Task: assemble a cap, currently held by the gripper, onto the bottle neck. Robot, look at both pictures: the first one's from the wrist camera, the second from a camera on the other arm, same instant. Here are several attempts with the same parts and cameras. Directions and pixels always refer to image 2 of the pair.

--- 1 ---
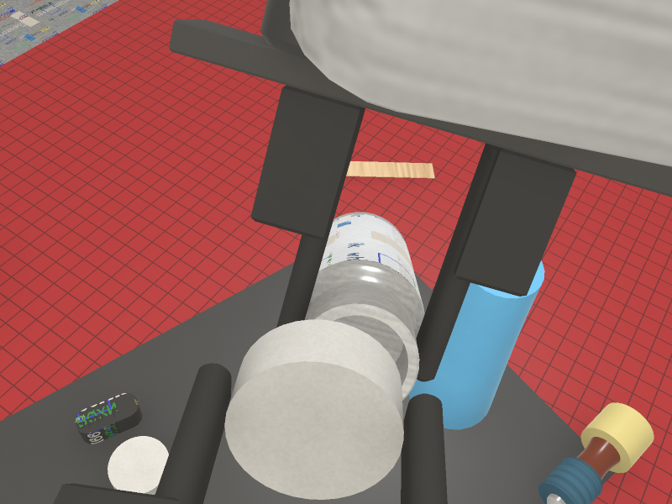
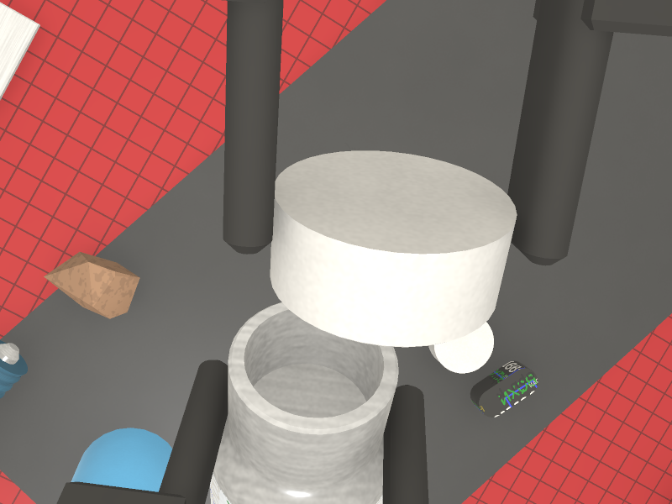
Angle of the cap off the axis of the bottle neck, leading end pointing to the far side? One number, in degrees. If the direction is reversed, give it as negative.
-12
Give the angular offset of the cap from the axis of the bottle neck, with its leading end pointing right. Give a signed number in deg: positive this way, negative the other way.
+3
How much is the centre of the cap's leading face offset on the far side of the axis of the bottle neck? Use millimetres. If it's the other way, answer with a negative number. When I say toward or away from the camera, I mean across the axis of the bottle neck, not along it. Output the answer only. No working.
-1.8
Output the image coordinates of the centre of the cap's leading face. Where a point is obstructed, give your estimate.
(383, 279)
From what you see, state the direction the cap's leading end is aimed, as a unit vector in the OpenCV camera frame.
[-0.08, 0.87, 0.49]

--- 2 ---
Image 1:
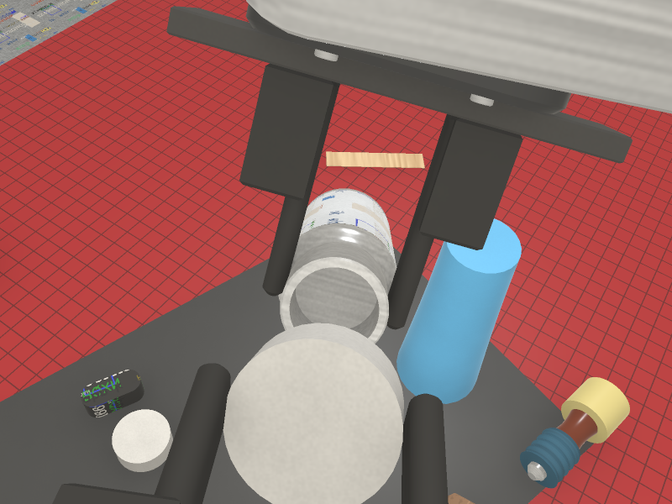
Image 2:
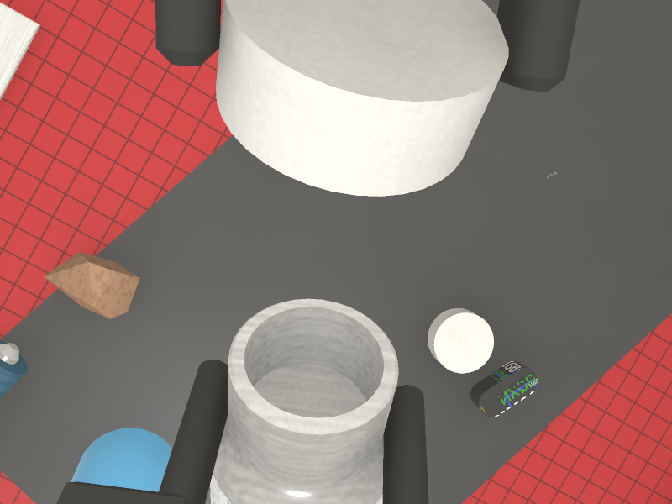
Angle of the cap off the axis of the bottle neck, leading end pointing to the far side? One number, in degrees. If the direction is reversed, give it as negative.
+7
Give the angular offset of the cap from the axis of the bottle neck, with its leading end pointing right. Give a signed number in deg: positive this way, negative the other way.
-6
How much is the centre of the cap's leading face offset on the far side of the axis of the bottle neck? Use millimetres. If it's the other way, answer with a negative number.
+2.9
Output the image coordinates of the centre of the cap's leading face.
(345, 106)
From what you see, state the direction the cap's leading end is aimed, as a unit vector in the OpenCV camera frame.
[-0.20, 0.64, 0.74]

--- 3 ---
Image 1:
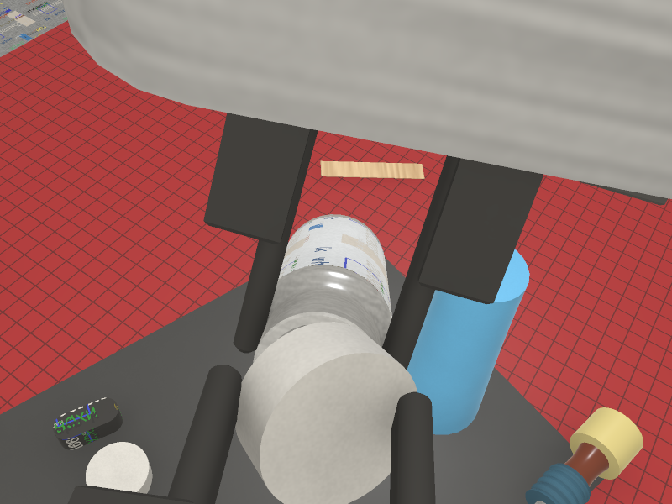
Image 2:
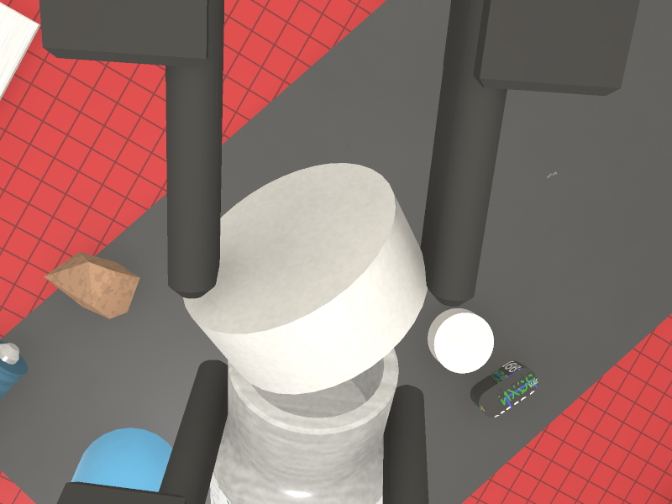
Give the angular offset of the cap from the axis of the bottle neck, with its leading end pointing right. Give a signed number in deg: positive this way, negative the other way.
+30
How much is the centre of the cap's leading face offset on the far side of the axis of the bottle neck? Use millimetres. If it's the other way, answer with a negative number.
-2.6
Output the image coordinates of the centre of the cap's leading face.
(325, 302)
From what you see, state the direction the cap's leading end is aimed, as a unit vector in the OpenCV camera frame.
[0.41, 0.69, 0.60]

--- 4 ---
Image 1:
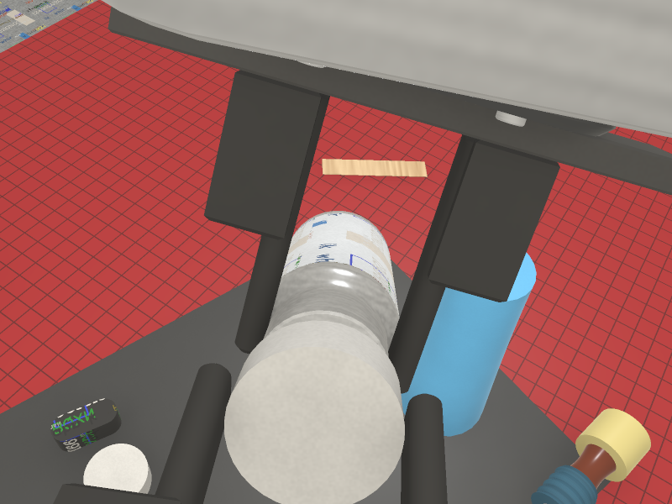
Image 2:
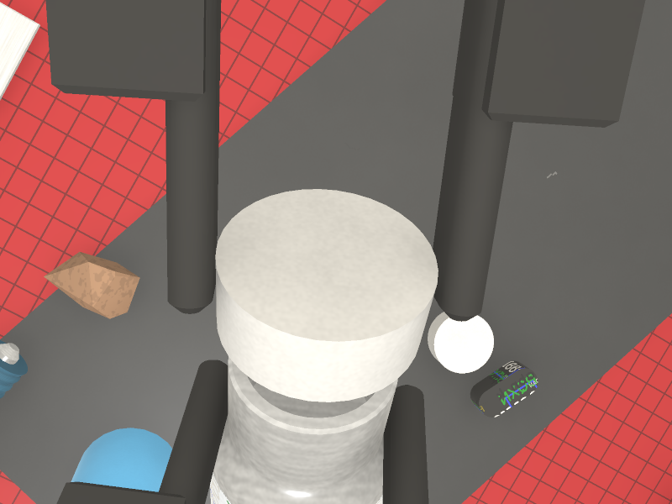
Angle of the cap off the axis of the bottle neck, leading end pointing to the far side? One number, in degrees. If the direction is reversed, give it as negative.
0
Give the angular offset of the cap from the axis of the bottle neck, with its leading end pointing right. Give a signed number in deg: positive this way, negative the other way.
0
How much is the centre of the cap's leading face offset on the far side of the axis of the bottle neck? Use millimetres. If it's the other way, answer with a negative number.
0.0
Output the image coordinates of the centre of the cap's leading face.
(319, 318)
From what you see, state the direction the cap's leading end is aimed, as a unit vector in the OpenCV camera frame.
[-0.11, 0.74, 0.66]

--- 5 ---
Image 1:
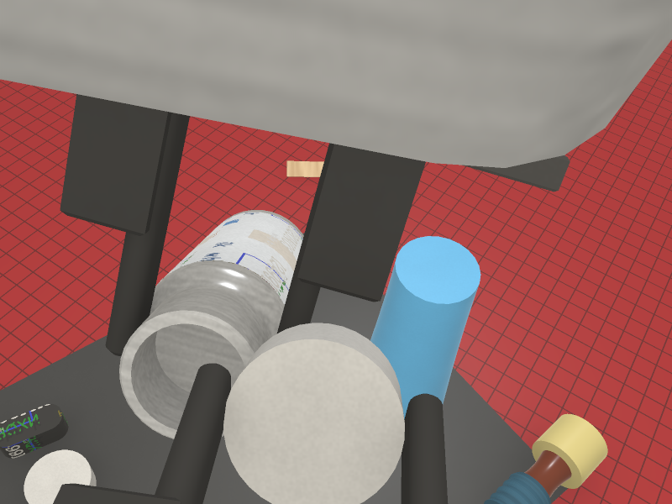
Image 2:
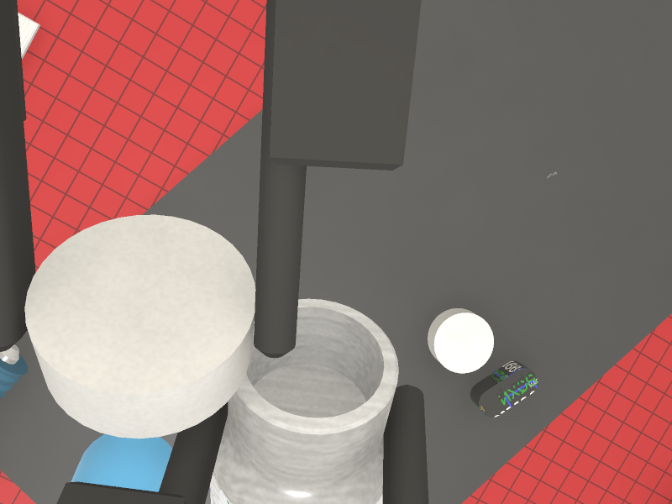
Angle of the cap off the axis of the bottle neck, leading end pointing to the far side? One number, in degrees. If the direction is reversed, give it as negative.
+7
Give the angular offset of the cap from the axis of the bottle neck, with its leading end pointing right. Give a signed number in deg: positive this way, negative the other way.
-2
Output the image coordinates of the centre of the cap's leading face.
(150, 345)
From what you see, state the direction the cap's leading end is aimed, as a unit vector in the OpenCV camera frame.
[-0.15, 0.65, 0.75]

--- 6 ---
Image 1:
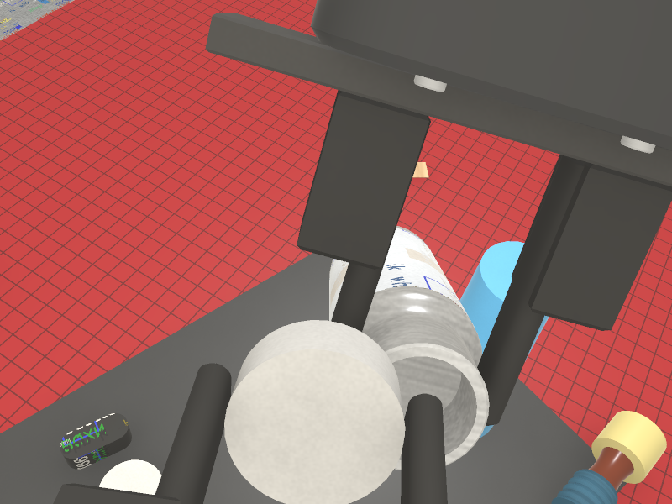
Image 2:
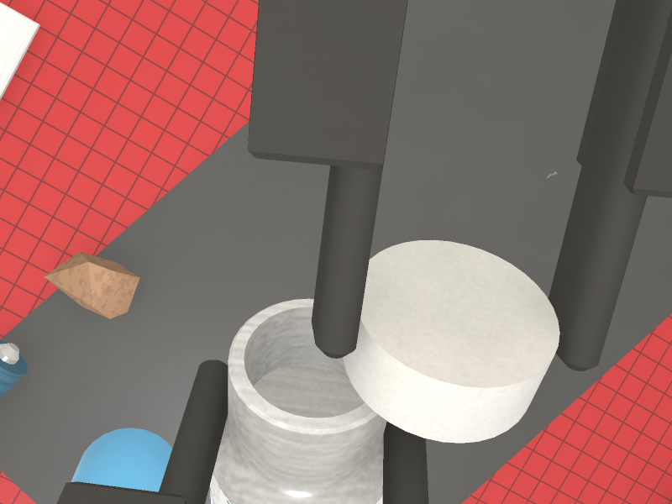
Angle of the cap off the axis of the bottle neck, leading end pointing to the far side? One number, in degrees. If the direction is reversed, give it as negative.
-2
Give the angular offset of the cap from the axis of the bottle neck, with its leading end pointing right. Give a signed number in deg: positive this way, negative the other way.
-1
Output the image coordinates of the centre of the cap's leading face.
(437, 361)
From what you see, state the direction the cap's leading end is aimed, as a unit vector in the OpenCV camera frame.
[-0.13, 0.76, 0.63]
